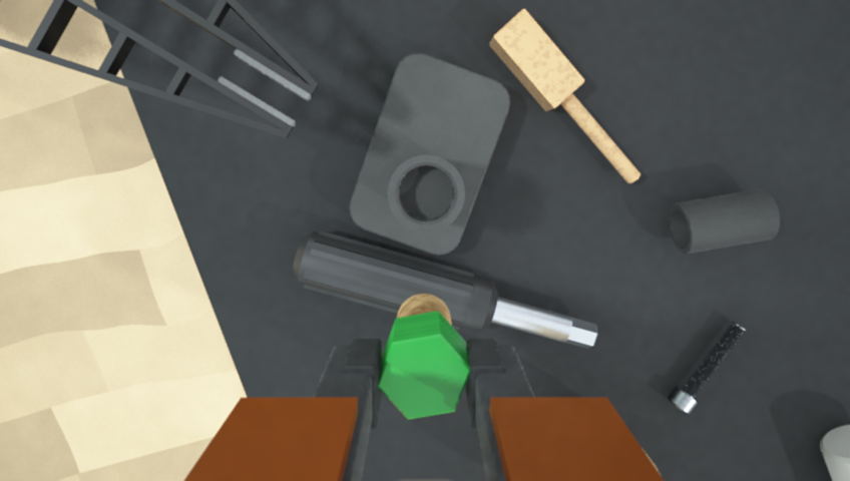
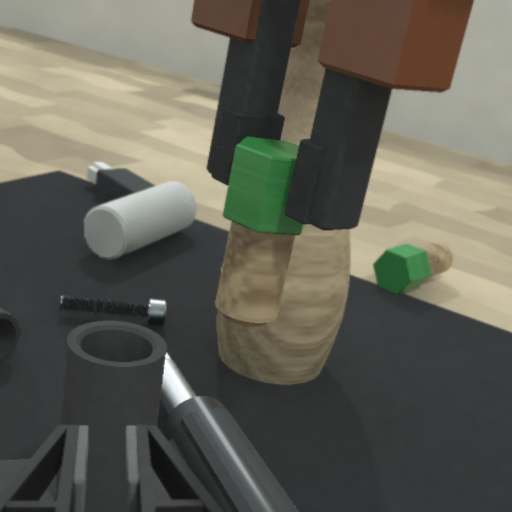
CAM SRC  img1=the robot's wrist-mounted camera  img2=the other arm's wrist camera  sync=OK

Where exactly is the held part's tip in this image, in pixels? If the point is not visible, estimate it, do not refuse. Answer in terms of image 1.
x=423, y=317

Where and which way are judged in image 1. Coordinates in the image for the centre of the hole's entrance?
x=426, y=193

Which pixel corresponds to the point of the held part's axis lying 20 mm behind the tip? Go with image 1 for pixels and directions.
x=423, y=342

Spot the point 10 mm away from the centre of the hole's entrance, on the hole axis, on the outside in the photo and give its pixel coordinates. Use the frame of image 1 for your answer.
x=426, y=196

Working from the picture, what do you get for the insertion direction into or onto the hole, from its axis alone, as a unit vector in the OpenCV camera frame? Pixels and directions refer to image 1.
[0.00, -0.12, 0.99]

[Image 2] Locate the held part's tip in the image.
x=244, y=316

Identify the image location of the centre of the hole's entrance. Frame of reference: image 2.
x=117, y=342

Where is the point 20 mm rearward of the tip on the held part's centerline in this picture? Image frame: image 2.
x=261, y=238

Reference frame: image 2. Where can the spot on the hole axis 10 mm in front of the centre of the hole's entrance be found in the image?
x=121, y=300

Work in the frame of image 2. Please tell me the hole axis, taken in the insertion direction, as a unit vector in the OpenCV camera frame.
[-0.13, 0.91, 0.39]

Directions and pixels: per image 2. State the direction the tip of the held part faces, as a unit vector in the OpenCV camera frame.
[-0.18, 0.92, 0.36]

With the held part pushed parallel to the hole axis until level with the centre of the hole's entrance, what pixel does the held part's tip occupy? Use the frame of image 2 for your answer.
x=244, y=318

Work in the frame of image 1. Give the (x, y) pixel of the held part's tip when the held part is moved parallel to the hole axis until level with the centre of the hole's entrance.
x=423, y=316

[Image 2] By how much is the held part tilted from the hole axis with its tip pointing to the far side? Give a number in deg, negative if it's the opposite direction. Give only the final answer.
-2

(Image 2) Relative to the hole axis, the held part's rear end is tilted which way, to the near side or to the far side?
far side

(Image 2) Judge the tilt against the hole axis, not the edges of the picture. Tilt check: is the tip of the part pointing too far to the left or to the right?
left

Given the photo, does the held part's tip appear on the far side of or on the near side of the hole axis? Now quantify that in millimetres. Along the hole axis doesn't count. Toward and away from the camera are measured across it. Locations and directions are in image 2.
21.1 mm to the far side

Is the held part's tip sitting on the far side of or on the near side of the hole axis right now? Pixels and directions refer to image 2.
far side
